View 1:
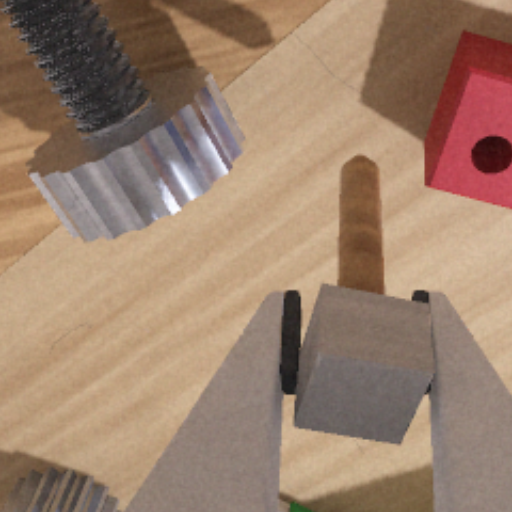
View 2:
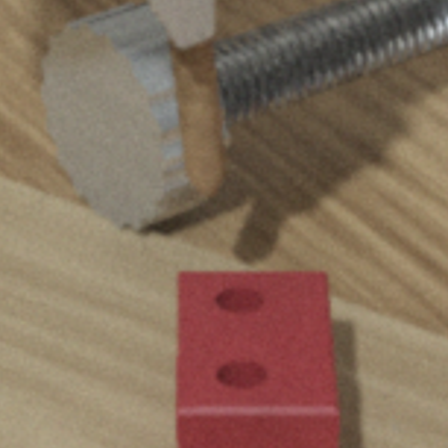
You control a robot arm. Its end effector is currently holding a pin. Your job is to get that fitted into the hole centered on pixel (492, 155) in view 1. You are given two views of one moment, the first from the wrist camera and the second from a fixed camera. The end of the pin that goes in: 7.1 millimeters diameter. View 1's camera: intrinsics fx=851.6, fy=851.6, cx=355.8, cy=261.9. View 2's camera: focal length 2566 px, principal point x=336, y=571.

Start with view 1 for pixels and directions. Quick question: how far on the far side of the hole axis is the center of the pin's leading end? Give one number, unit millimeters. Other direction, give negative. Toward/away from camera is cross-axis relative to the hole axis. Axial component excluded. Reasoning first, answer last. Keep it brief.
View 1: tip at x=360, y=160, hole at x=492, y=155
View 2: tip at x=209, y=192, hole at x=239, y=300
Let g be the gap along the axis, d the offset away from view 1's camera, and s the offset to the right in view 1
s ≈ -24.1 mm
In view 1 it looks -3.5 mm out along the axis: 0.46 g + 0.88 d + 0.14 s = -3.5
In view 2 it looks 17.9 mm out along the axis: 0.85 g - 0.18 d - 0.49 s = 17.9
Solving: g = 6.4 mm, d = -3.5 mm
=> -3.5
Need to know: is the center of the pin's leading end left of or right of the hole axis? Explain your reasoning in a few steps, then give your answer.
Tip at x=360, y=160, hole at x=492, y=155
Gap along the axis ≈ 6.4 mm
Pushed straight in, it lands at x=361, y=144
Its miss has a component of 130.1 px left
Scale that way ≈ 5.4 px/mm
Offset = 130.1 / 5.4 = 24.1 mm
=> Left
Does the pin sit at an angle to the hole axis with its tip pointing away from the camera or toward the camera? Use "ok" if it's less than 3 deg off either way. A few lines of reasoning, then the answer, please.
If it were straight, the pin would be seen about 27° from end-on
It's seen about 34° from end-on
Its rear end leans 34 - 27 = 7° away from the camera, so its tip points toward the camera
=> Toward
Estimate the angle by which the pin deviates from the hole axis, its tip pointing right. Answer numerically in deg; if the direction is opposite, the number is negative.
-3
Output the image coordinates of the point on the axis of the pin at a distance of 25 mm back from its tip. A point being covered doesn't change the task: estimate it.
x=360, y=249
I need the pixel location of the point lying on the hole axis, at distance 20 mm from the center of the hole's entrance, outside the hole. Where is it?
x=501, y=209
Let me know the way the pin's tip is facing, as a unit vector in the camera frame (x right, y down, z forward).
[0.00, -0.65, 0.76]
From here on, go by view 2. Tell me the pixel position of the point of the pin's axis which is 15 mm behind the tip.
x=199, y=116
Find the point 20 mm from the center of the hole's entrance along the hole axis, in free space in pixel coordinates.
x=240, y=191
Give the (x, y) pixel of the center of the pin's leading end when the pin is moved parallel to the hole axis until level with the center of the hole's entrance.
x=209, y=226
